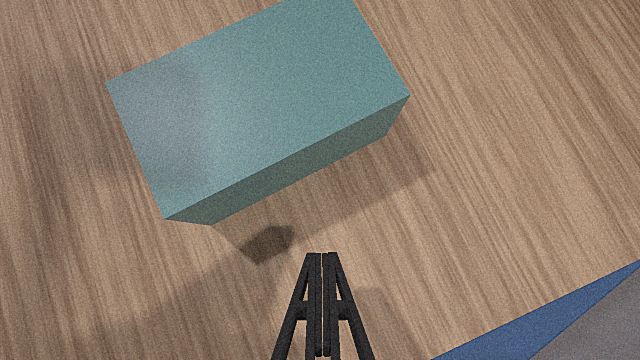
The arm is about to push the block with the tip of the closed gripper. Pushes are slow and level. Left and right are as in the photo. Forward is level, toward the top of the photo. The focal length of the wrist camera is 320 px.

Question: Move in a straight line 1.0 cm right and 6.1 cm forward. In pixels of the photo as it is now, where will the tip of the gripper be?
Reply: (347, 92)

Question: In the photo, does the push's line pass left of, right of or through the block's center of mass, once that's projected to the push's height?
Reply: Right of it

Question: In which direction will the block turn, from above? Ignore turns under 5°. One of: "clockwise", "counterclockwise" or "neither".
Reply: counterclockwise

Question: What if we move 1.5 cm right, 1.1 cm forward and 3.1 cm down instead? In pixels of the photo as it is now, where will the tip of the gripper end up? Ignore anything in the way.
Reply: (355, 228)

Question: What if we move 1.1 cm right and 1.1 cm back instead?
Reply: (355, 291)

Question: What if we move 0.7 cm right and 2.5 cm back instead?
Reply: (342, 334)

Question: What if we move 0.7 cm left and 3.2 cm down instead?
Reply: (306, 254)
